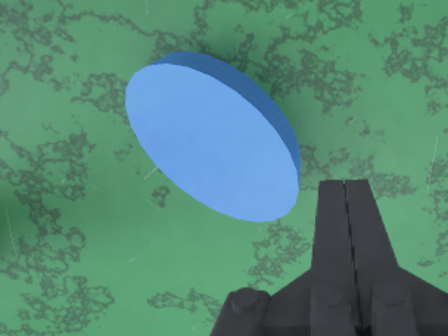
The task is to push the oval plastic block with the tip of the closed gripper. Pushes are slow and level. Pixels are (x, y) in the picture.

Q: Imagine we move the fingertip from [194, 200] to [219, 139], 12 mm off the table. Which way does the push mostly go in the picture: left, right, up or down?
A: up

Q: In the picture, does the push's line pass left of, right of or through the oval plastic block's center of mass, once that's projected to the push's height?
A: Through it

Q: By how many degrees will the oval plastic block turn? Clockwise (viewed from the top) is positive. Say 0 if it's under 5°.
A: 0
